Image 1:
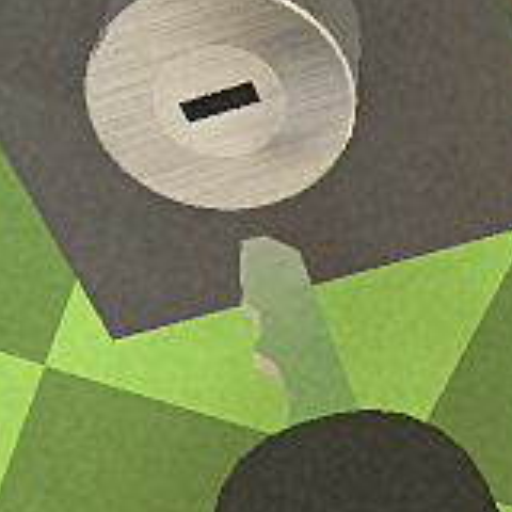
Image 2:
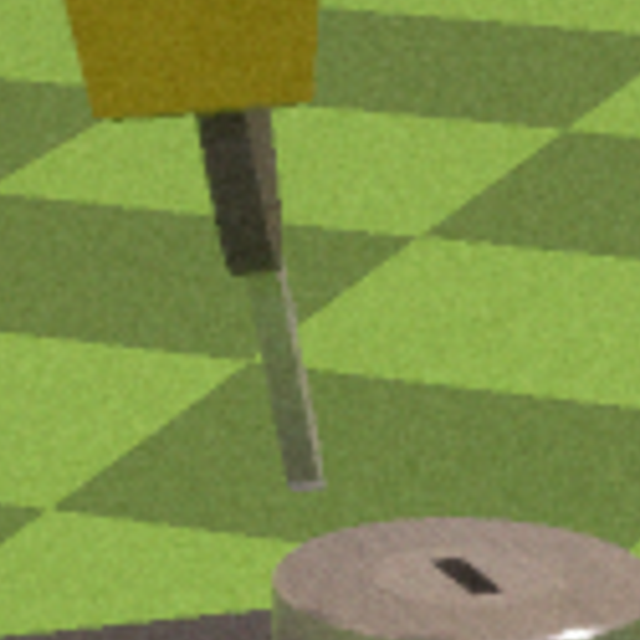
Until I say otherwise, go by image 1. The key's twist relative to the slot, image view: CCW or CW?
CW

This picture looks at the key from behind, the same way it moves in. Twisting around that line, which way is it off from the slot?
Clockwise.

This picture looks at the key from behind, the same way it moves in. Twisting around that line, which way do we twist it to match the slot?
Counterclockwise.

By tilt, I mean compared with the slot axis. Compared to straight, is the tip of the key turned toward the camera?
Yes

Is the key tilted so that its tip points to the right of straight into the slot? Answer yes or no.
no

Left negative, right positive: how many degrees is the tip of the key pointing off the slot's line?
-21.8°

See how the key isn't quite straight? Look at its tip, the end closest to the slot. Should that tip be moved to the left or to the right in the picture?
Right

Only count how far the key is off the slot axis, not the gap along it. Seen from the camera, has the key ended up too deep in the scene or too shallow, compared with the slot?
Too deep

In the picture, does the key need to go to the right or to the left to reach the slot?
It needs to go to the left.

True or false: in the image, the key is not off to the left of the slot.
True
